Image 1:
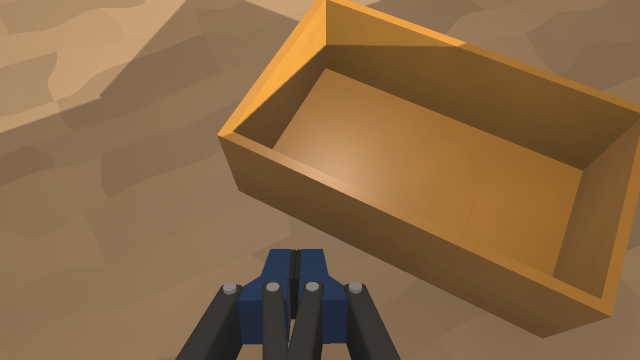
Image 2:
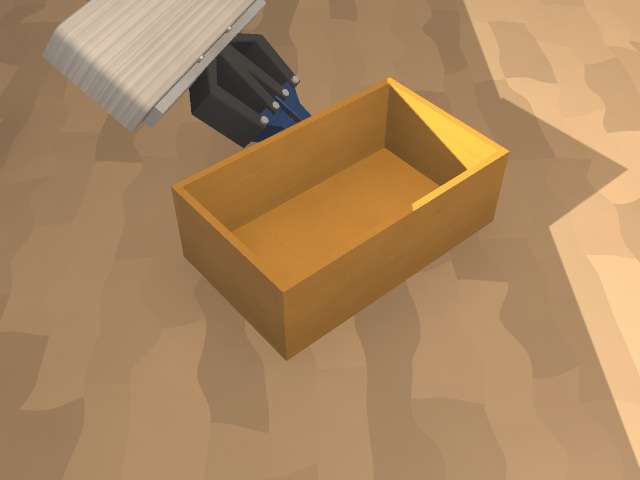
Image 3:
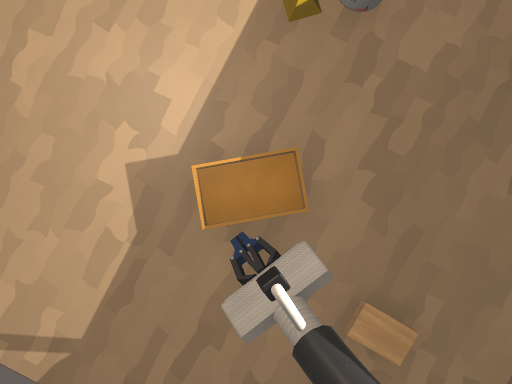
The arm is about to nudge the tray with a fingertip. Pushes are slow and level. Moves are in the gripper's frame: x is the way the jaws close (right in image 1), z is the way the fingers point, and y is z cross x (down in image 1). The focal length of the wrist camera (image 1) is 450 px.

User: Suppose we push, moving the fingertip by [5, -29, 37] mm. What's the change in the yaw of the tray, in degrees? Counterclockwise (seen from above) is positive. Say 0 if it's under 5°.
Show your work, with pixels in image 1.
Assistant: The push goes from [297, 269] to [309, 169].
In image 1, it goes mostly up.
The center of mass is at [423, 161]. Projected to the push's height, it's at [420, 169].
The push's line passes left of the center of mass.
Pushing up, left of the center of mass, turns it clockwise.
Answer: -19
